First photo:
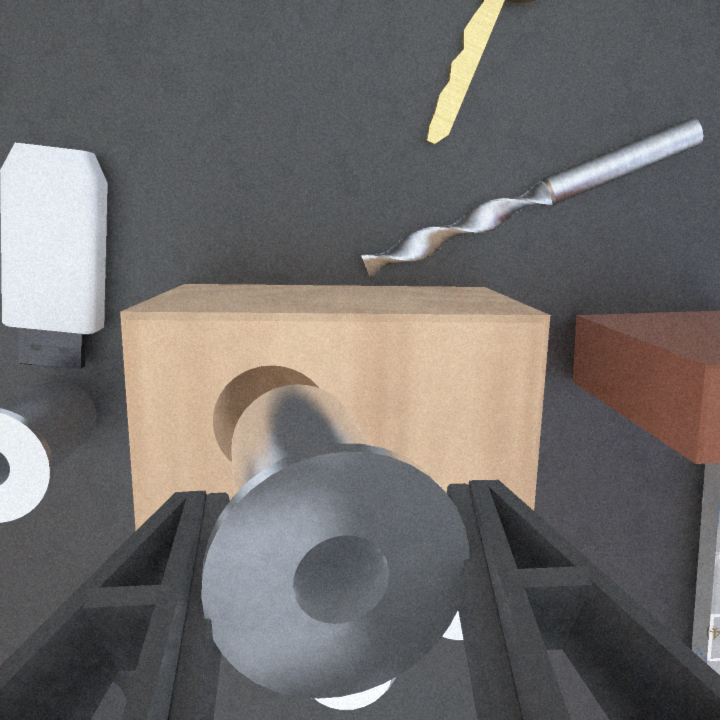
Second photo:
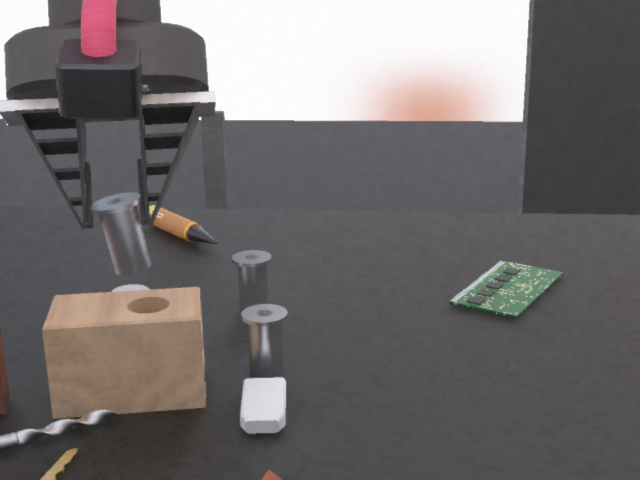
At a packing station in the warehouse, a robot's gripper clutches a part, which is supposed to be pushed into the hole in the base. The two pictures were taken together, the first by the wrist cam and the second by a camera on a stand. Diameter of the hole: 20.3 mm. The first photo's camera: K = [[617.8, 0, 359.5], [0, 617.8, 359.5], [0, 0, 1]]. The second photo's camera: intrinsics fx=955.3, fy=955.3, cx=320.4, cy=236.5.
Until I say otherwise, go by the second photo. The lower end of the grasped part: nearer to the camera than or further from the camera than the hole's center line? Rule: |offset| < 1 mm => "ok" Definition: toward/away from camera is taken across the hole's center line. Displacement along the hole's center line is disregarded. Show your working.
The second photo: tip at (133, 267), hole at (148, 305)
The first photo: tip at (295, 445), hole at (272, 423)
Let g be the gap along the axis, d the offset away from the second photo's camera, and s the offset to the right in the second photo
s ≈ -5.4 mm
In the second photo it looks 18.2 mm out along the axis: 0.92 g + 0.38 d = 18.2
In the first photo it looks 2.1 mm out along the axis: 0.33 g + 0.88 d + 0.33 s = 2.1
Solving: g = 21.3 mm, d = -3.6 mm
=> nearer
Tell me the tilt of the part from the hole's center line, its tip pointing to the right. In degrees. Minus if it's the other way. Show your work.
Tip at (133, 267)
30 mm back along its center line: (117, 207)
If it were straight, that would be at (128, 206)
The difference has a component of 11.4 px to the left
At about 2.22 px/mm, that's 11.4 / 2.22 = 5.1 mm
Its tail end leans asin(5.1 / 30) = 10° that way, so its tip points to the right
=> +10
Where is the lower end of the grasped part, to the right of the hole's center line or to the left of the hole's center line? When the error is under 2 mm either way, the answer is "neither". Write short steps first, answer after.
Tip at (133, 267), hole at (148, 305)
Gap along the axis ≈ 21.1 mm
Pushed straight in, it lands at (137, 308)
Its miss has a component of 11.6 px to the left
Scale that way ≈ 2.13 px/mm
Offset = 11.6 / 2.13 = 5.4 mm
=> left
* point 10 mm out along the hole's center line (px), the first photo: (266, 443)
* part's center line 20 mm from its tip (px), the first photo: (318, 510)
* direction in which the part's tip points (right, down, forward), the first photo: [-0.22, -0.22, 0.95]
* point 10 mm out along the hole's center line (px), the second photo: (146, 285)
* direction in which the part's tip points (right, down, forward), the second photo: [0.18, 0.92, 0.34]
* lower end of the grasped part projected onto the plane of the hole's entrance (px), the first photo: (302, 401)
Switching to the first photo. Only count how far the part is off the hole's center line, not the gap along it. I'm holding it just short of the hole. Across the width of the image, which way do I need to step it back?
To the left.
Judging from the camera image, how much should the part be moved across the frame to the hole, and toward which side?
4.2 mm toward the left
